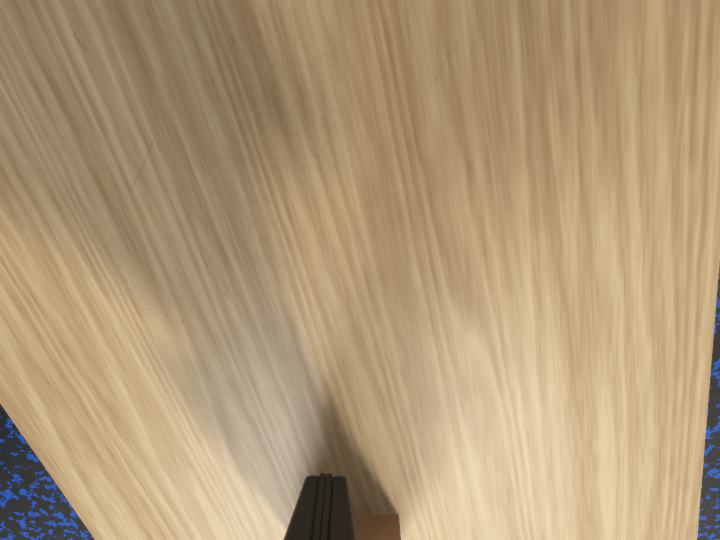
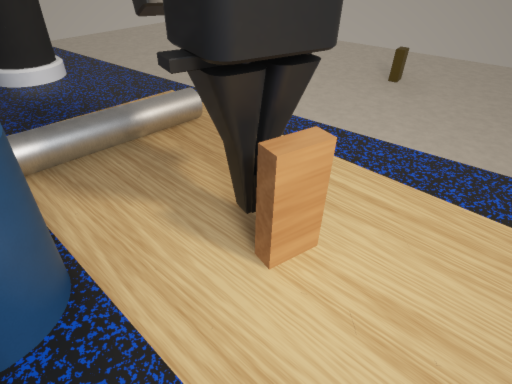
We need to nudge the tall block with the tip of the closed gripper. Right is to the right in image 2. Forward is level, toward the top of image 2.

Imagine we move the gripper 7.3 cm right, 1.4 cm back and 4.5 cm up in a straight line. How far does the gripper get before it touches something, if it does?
About 2.5 cm
